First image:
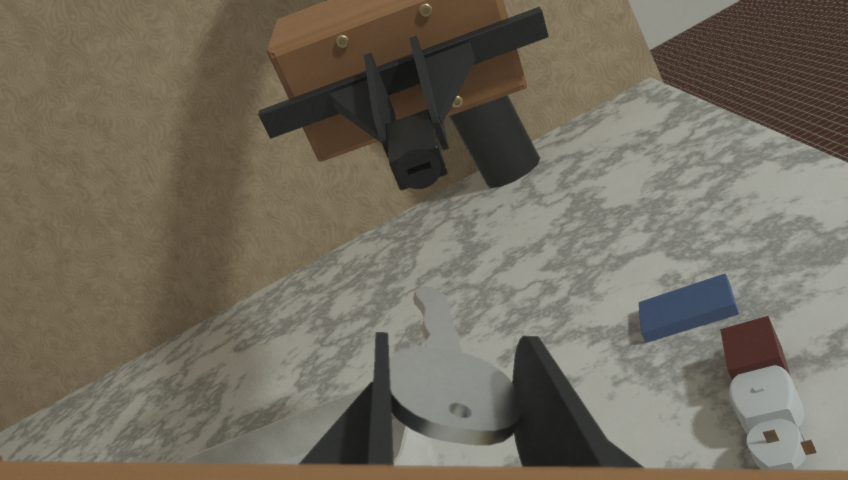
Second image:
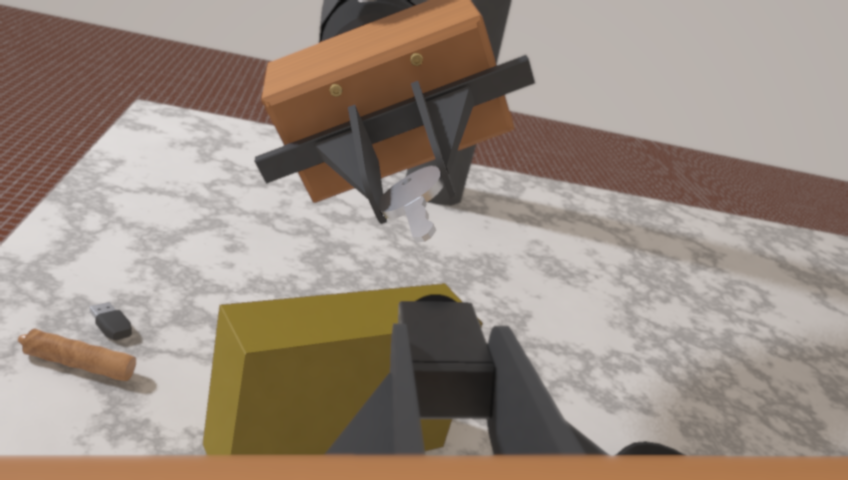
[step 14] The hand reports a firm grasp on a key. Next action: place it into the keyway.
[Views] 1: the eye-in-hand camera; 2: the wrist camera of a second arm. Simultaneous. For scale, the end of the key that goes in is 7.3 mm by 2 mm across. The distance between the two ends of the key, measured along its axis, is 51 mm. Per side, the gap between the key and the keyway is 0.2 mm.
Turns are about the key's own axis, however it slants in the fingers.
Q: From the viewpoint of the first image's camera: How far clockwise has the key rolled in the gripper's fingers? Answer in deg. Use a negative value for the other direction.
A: 10
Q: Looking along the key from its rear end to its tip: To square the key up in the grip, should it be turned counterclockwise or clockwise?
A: counterclockwise
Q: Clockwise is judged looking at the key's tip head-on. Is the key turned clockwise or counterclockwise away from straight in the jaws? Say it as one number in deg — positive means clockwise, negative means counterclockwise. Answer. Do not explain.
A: -10
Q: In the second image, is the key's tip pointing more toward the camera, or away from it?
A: toward
